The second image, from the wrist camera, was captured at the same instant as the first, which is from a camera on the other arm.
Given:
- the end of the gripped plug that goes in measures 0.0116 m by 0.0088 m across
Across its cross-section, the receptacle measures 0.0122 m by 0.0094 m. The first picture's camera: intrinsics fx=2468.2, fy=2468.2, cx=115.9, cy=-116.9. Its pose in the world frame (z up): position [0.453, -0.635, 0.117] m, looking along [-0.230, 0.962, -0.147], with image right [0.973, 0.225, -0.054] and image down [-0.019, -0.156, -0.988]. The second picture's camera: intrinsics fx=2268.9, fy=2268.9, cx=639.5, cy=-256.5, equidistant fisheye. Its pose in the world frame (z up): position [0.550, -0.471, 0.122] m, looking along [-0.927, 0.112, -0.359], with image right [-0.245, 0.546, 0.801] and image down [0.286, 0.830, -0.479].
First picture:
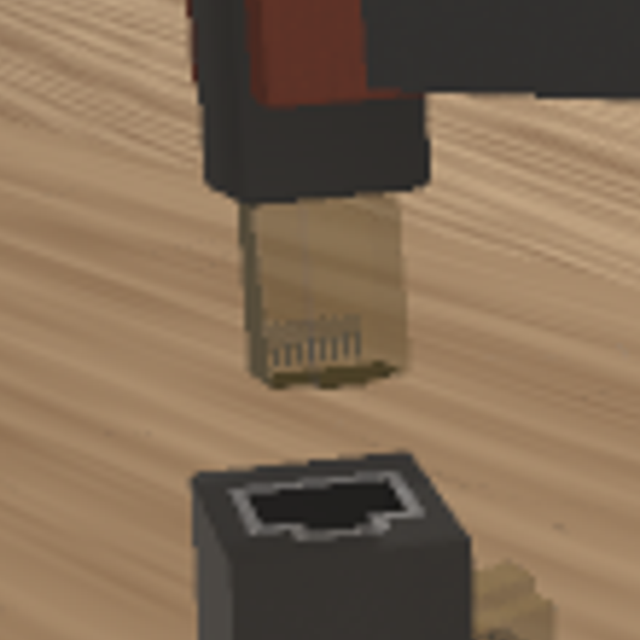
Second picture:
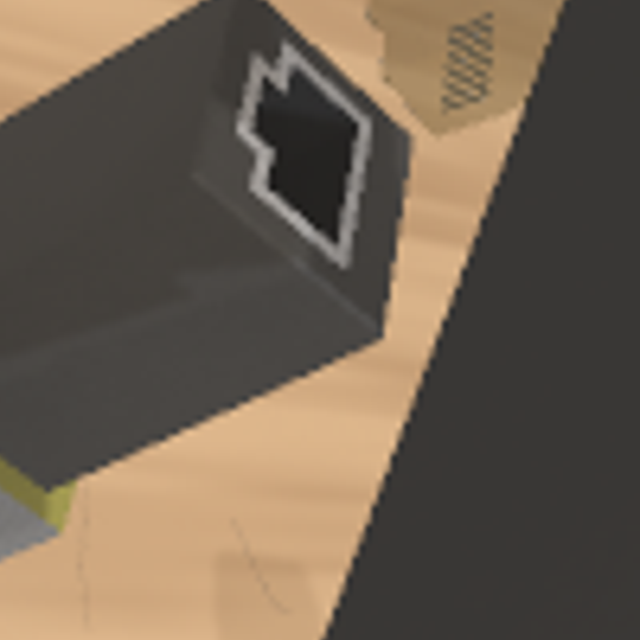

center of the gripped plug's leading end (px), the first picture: (329, 375)
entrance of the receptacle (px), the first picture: (325, 502)
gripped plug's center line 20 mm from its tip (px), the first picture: (312, 126)
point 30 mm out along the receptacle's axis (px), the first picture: (309, 149)
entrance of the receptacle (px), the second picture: (313, 153)
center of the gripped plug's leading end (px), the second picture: (412, 42)
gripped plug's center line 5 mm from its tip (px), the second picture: (478, 17)
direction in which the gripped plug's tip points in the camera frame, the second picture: [-0.88, 0.37, 0.29]
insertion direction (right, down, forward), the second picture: [-0.80, 0.48, 0.36]
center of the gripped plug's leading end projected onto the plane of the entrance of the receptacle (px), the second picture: (274, 118)
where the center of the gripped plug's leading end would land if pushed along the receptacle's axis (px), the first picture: (335, 521)
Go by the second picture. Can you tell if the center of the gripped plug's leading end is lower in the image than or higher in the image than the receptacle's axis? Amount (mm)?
higher, 3 mm
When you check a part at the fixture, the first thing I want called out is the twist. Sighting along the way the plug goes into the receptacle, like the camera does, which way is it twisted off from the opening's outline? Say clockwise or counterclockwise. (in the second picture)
counterclockwise
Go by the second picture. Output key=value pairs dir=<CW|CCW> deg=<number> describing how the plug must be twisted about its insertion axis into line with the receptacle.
dir=CW deg=5
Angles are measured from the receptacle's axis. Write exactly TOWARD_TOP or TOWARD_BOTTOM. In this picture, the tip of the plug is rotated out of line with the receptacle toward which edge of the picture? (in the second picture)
TOWARD_TOP
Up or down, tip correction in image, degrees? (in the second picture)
Down 7°
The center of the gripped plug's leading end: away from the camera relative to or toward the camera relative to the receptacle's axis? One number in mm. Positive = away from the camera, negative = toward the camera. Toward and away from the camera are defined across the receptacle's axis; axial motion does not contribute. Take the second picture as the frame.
-2
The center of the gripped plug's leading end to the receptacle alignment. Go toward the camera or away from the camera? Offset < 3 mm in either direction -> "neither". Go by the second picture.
neither
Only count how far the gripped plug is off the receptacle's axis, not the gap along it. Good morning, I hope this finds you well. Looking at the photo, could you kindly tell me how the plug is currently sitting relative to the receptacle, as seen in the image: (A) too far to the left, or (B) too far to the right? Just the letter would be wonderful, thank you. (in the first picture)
B
